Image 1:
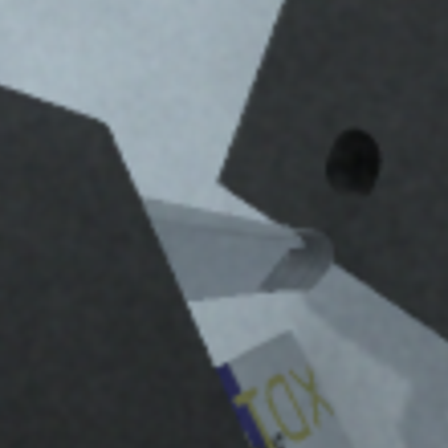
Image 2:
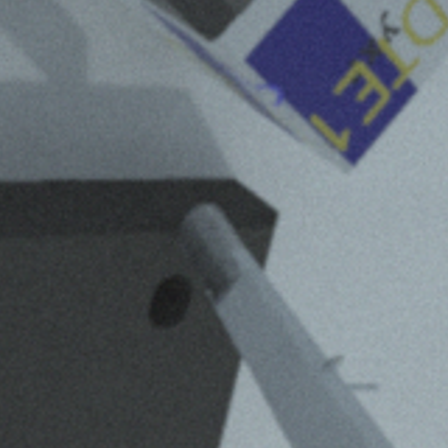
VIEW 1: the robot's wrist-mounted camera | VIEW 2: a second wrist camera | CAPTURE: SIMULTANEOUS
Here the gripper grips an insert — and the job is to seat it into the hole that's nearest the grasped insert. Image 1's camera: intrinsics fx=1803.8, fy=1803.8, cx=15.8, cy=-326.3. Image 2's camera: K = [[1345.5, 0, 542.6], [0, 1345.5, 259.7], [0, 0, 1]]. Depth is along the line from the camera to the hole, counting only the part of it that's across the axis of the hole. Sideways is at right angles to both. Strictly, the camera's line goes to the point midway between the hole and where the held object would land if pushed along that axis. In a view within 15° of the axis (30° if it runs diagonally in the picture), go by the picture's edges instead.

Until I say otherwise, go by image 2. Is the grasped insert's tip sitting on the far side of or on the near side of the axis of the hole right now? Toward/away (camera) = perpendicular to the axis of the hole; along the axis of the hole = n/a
Near side
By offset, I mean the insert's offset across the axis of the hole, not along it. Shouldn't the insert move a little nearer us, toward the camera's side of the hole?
No
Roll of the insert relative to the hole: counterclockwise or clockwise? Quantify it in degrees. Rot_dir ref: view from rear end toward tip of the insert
11 deg clockwise
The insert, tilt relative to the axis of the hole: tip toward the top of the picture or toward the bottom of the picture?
Up
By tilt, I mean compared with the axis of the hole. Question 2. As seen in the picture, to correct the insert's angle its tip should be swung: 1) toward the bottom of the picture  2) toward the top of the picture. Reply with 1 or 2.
1
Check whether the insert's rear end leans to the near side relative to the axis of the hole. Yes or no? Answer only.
No
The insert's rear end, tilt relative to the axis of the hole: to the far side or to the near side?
Far side
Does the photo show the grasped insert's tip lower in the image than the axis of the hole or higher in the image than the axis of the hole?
Higher
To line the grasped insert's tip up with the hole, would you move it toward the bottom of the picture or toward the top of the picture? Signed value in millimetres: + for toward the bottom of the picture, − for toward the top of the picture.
7.2
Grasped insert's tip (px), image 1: [307, 260]
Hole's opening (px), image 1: [353, 164]
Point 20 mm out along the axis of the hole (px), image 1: [215, 219]
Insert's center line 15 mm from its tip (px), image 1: [228, 257]
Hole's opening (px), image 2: [170, 302]
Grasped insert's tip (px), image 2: [197, 223]
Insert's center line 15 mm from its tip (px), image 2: [268, 336]
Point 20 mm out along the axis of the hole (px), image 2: [284, 408]
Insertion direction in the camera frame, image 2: [-0.67, -0.45, 0.59]
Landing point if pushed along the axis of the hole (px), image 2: [192, 219]
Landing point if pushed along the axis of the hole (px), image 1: [313, 258]
